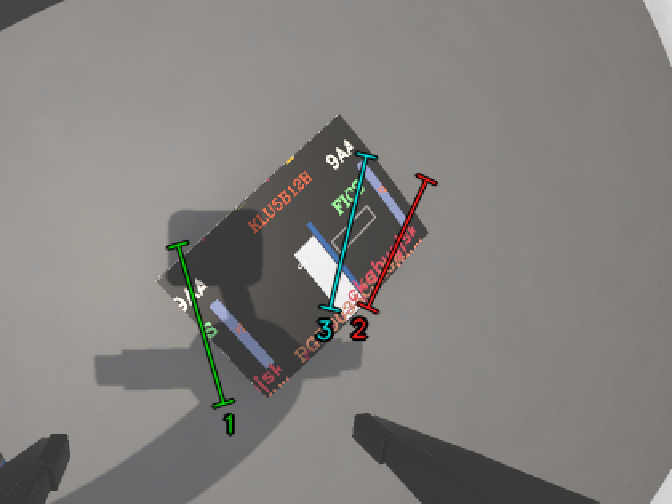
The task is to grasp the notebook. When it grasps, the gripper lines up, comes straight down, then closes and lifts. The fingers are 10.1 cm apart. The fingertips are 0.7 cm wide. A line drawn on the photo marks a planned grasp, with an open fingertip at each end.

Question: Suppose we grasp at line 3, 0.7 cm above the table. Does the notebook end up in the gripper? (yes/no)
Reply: no
